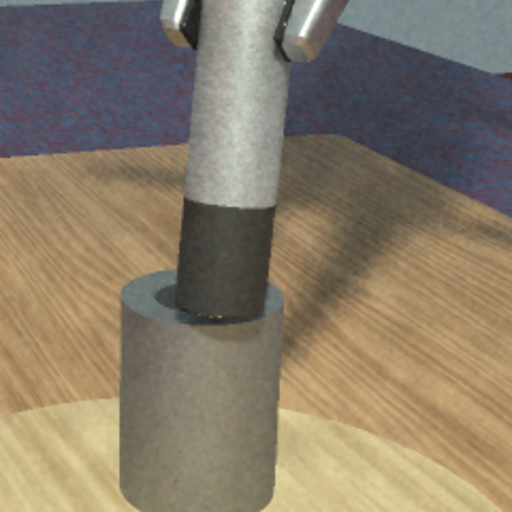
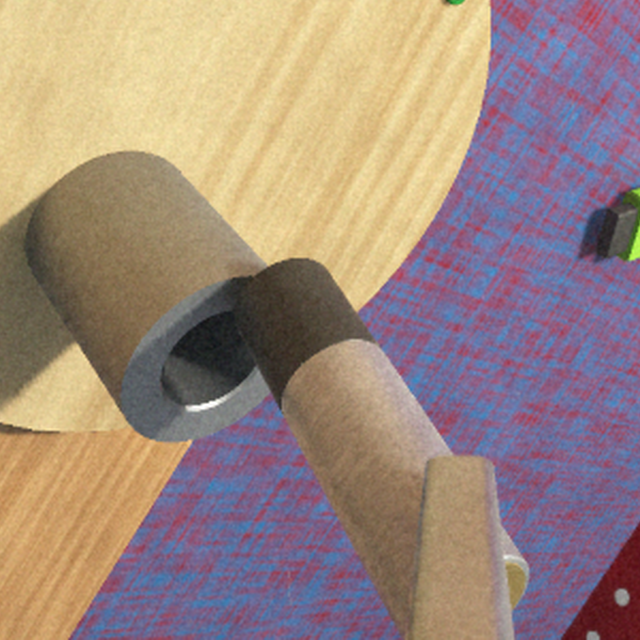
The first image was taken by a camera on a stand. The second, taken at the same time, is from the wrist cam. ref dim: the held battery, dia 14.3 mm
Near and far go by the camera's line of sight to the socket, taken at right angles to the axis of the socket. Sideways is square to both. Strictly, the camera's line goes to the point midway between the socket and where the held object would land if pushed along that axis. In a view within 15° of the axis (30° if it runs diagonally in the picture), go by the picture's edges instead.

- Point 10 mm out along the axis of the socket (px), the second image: x=252, y=407
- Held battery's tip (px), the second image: x=282, y=298
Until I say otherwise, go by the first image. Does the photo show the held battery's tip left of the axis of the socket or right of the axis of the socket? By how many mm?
2.9 mm right
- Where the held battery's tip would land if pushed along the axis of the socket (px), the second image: x=273, y=288
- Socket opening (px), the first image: x=201, y=295
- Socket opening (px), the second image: x=216, y=360
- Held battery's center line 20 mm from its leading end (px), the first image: x=231, y=182
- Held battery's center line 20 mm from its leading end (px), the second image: x=344, y=401
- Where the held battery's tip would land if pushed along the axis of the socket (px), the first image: x=218, y=322
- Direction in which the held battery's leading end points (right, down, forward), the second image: [-0.48, -0.48, 0.73]
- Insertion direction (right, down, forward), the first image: [0.00, 0.95, 0.32]
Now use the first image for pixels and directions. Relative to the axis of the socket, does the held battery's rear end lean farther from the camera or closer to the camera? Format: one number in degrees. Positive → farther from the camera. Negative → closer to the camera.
8
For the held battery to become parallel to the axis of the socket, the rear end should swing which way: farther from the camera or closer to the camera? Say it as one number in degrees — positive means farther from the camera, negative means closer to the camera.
-8
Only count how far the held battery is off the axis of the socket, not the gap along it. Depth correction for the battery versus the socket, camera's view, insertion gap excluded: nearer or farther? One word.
farther
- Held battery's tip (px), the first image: x=219, y=307
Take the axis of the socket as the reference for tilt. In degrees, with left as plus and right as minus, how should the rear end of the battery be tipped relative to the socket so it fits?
+4°
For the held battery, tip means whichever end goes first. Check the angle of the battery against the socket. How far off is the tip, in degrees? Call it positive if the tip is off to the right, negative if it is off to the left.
-4°
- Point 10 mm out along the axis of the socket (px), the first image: x=203, y=238
